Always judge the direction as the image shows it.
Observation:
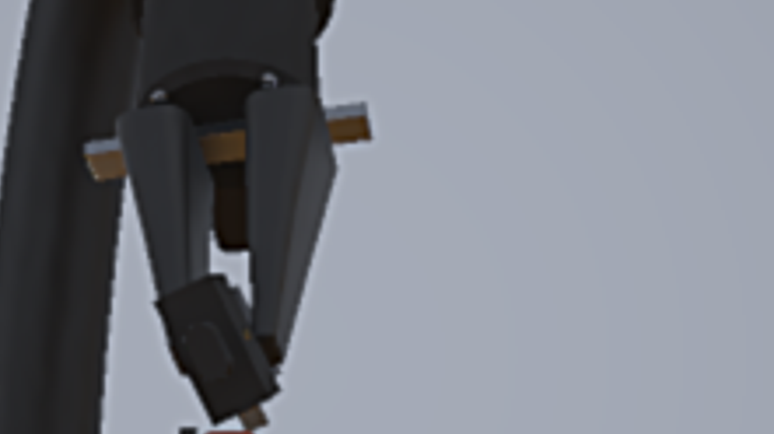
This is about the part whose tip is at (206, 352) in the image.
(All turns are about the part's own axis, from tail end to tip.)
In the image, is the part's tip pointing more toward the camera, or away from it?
toward

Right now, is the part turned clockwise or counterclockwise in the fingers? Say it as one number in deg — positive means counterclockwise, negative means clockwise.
+18.6
